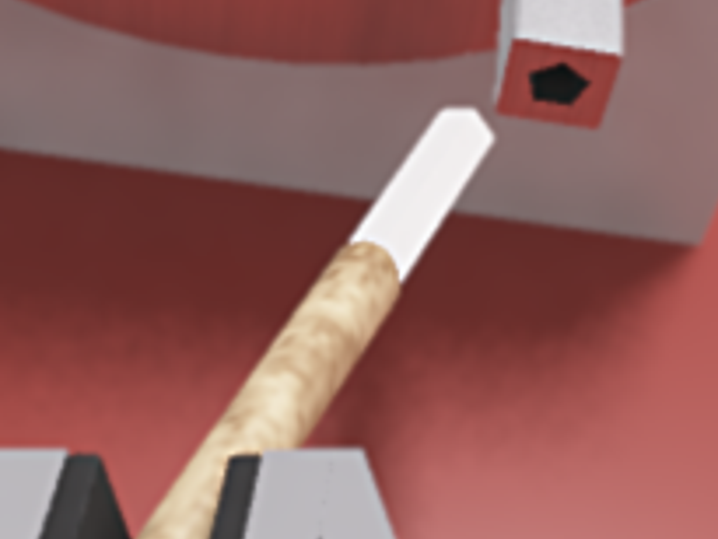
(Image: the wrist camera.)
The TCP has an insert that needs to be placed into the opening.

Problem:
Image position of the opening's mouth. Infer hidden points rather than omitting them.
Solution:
[557, 85]

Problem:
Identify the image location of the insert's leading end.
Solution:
[465, 129]

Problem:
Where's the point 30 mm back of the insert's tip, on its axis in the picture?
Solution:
[219, 495]

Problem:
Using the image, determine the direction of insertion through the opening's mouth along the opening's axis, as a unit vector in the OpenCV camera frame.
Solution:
[-0.01, -0.77, 0.63]

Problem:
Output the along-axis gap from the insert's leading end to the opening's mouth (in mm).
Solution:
4.1 mm

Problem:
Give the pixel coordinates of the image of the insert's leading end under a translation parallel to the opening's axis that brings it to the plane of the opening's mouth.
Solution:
[469, 81]

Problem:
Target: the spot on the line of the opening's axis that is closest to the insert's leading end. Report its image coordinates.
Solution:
[555, 133]

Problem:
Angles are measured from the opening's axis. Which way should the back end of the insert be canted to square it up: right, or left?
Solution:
It should be canted right.

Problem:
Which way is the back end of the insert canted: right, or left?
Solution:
It's canted left.

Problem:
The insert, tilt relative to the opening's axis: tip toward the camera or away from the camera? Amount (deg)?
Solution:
Away, 10°

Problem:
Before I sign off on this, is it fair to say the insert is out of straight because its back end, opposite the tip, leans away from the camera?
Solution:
No

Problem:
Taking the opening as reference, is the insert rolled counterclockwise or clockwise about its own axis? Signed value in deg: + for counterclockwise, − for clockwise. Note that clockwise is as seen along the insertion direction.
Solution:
-8

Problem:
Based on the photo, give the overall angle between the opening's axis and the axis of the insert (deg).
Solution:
21°
